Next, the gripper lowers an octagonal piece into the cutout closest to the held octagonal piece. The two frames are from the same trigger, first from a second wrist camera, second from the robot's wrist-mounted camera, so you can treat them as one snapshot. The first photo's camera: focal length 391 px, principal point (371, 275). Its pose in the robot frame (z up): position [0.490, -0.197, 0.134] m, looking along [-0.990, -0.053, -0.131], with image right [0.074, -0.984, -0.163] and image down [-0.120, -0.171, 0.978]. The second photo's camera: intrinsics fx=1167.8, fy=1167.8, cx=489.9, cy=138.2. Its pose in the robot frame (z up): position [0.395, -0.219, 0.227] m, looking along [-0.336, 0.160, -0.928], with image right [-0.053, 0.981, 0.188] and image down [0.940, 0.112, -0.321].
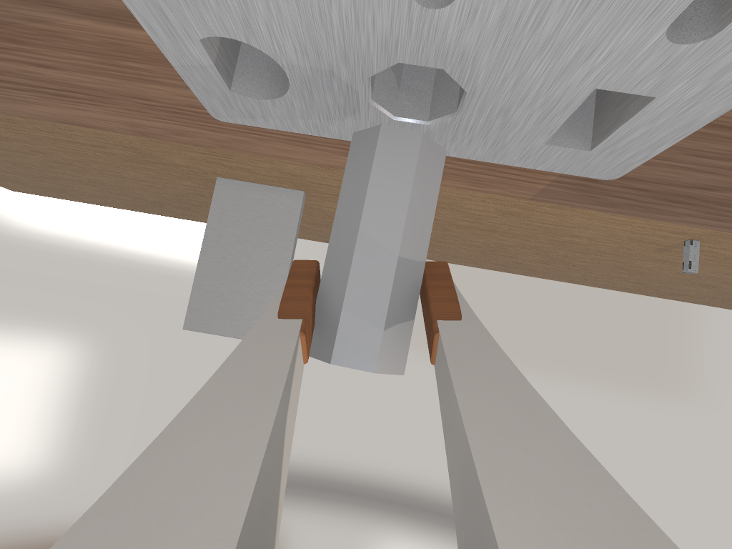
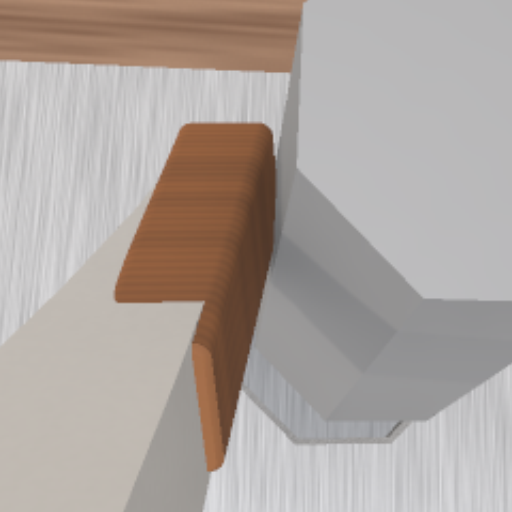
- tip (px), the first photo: (398, 150)
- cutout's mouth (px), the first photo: (415, 97)
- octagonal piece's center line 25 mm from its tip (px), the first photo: (384, 220)
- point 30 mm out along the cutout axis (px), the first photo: (402, 179)
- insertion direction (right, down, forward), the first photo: [0.16, -0.98, 0.13]
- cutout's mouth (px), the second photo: (345, 328)
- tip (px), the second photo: (377, 301)
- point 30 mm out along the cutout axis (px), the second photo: (362, 286)
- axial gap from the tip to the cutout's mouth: 20.0 mm
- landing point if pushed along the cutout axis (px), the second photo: (364, 327)
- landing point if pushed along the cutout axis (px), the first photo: (407, 96)
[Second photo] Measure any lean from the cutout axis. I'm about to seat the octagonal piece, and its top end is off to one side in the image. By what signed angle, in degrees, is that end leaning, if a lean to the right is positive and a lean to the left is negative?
2°
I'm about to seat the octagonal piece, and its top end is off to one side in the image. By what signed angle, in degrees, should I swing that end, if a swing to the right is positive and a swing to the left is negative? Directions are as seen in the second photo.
-2°
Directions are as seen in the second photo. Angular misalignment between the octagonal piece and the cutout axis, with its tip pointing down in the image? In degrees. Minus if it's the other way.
1
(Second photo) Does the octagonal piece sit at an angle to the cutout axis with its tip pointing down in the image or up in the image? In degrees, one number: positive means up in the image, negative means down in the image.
-1
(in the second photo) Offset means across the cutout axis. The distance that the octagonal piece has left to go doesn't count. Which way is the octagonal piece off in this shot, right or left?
It's off to the right.
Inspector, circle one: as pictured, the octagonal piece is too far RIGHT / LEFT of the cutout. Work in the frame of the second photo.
Right
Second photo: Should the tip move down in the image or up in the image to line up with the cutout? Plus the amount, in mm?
0.2 mm down
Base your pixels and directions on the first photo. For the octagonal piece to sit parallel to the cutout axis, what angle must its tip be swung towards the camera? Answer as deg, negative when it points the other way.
-1
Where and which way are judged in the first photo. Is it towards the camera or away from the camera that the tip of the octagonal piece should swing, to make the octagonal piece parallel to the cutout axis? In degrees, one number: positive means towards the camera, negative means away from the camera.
-1
